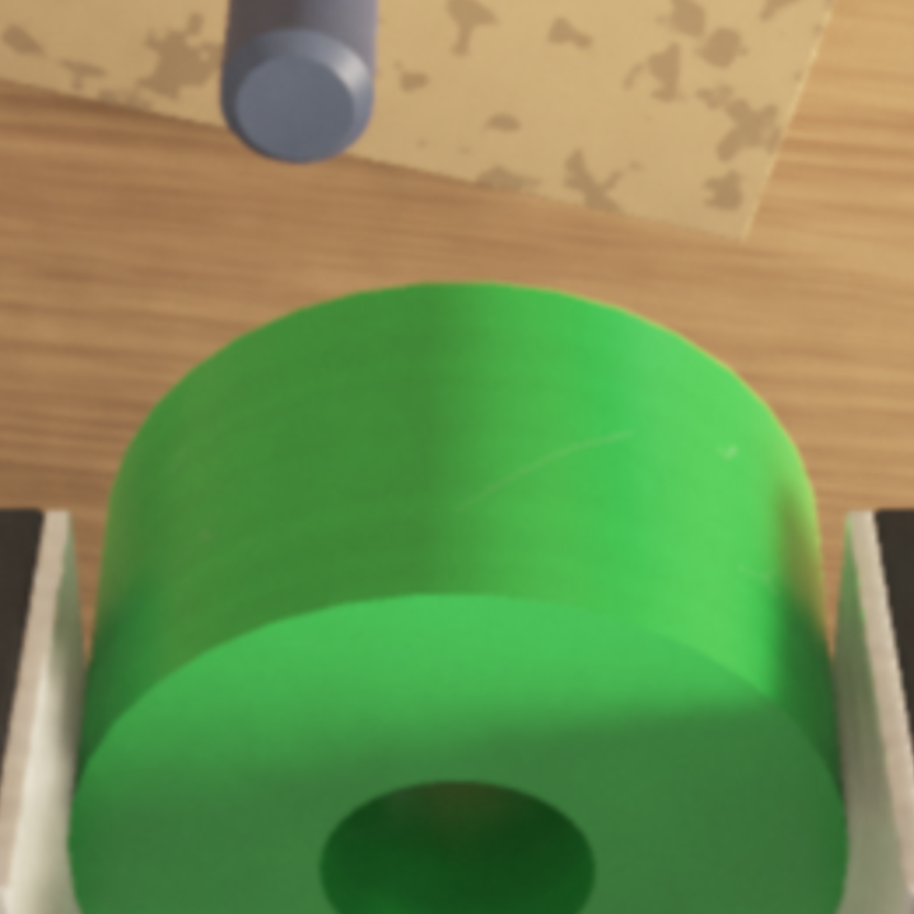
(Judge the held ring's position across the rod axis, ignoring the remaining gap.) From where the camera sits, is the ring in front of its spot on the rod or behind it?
behind
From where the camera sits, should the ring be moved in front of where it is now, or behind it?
in front
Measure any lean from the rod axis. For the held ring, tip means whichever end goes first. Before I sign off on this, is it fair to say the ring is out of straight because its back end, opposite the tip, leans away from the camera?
Yes
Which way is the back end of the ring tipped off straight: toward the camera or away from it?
The back end is tipped away from the camera.
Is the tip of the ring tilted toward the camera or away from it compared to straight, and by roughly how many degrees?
Toward the camera, 3°
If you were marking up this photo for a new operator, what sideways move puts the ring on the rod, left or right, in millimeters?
Left, 10.4 mm
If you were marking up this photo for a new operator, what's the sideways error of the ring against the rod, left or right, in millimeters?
Right, 10.4 mm
